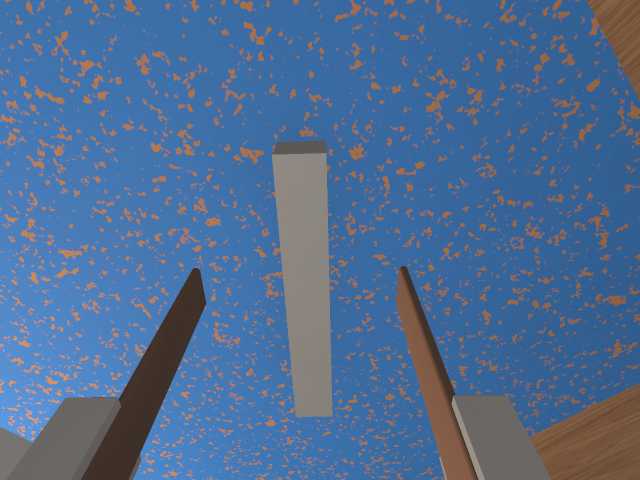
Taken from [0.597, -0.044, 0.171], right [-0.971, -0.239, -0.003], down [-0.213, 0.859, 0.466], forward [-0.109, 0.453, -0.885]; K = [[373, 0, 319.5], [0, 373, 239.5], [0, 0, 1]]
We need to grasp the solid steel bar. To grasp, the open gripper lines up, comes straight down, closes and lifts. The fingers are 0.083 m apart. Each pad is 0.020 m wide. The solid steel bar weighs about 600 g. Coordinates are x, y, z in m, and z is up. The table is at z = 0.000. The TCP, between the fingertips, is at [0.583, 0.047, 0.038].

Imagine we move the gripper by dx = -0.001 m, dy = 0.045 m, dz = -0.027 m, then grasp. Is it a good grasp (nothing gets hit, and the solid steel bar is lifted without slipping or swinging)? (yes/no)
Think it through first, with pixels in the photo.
Open fingertips: [211, 324] and [363, 323]
Their height above the table: 0.011 m
Way in: clear.
The fingers overlap it by 0.010 m from their tips.
Width at the pads: 0.023 m
Once gripped, the pads press on it about 5° from head-on.
Weight: about 600 g
Center of mass: [308, 298], 0.017 m horizontally from the middle of where it's gripped
The pads can hold that.
Answer: yes

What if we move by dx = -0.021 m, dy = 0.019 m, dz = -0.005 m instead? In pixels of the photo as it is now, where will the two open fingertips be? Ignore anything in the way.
[247, 321] and [424, 320]

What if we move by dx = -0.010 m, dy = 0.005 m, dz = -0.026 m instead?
[237, 267] and [403, 266]
